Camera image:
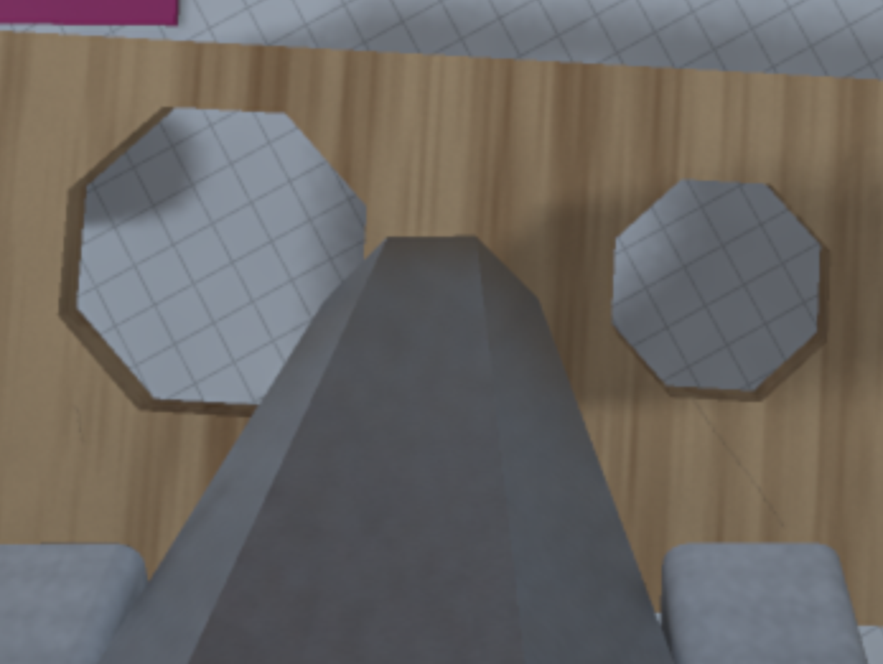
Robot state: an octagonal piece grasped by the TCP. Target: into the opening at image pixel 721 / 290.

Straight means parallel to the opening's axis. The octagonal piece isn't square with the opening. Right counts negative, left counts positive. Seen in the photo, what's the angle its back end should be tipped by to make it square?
5°

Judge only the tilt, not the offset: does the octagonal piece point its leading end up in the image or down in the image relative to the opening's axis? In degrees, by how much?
0°

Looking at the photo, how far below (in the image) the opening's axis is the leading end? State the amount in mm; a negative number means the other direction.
5

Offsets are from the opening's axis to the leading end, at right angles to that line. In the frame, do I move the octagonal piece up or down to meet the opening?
up
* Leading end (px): (431, 344)
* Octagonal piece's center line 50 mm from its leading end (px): (419, 456)

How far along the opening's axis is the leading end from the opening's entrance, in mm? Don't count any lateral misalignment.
Unclear from nearly end-on: about 3 to 23 mm. A look from the side would help.
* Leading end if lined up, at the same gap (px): (737, 310)
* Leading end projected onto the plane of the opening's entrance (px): (443, 320)
